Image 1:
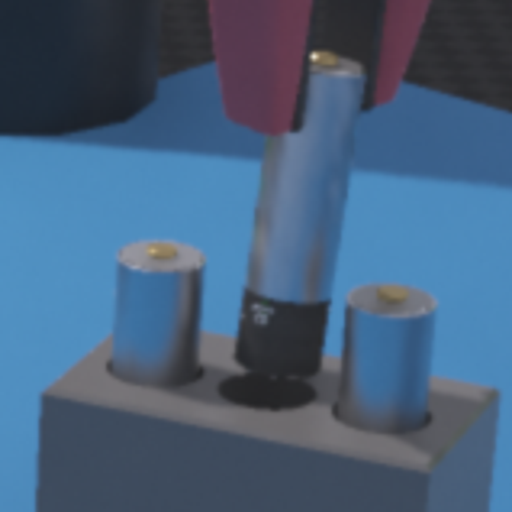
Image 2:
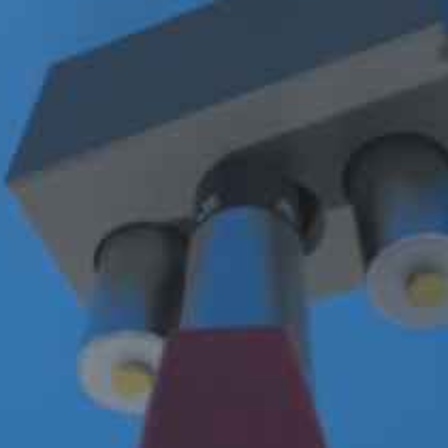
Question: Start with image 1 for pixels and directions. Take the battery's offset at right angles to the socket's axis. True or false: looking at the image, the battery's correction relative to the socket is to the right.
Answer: False

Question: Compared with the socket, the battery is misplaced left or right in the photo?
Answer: Right

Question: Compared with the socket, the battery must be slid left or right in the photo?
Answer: Left

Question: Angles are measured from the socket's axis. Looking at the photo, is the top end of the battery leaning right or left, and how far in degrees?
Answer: Right, 4°

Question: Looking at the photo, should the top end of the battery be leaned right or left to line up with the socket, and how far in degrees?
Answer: Left, 4°

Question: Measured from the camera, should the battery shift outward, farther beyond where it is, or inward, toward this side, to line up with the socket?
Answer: Inward

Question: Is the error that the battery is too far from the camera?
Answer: Yes

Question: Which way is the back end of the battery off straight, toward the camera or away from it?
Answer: Away from the camera, by 5°.
